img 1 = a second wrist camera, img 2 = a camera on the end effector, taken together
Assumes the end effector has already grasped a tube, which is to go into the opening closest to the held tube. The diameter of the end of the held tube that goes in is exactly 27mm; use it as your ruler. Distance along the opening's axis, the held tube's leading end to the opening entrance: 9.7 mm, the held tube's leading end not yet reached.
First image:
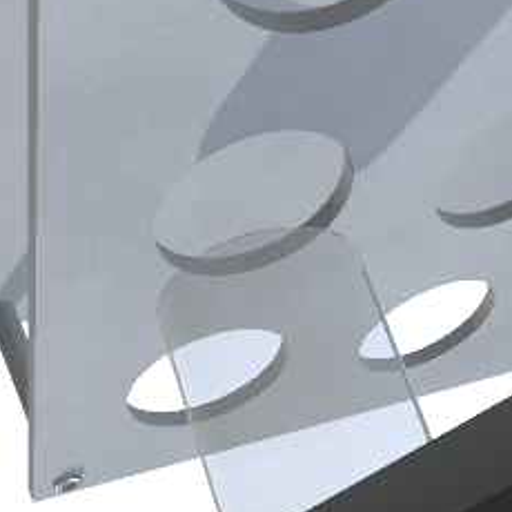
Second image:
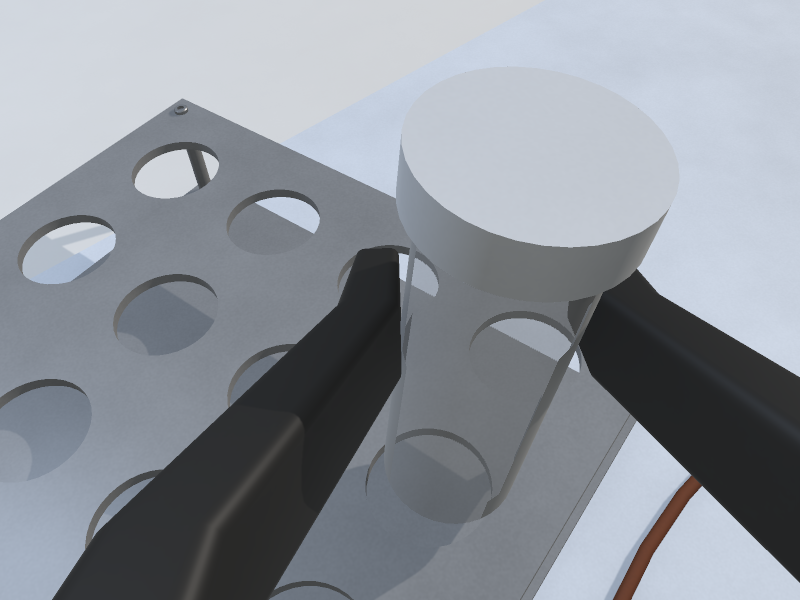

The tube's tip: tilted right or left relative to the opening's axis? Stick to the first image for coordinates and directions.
right
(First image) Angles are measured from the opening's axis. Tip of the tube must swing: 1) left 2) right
1
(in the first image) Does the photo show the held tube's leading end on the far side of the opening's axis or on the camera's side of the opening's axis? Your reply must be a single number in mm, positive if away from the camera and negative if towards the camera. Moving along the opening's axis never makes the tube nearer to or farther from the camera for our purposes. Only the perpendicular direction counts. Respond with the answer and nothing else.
+1.1
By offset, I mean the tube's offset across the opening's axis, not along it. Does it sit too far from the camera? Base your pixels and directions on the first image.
Yes.
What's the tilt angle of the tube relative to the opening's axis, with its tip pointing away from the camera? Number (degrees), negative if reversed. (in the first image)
-1
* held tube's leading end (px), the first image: (259, 285)
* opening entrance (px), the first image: (257, 208)
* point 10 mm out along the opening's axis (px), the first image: (287, 269)
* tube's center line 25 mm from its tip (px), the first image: (320, 460)
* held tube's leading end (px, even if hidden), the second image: (448, 462)
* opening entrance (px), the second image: (428, 484)
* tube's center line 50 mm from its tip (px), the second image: (491, 312)
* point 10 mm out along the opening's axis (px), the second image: (428, 463)
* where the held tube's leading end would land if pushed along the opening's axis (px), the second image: (447, 482)
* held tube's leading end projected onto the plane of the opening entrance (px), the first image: (230, 225)
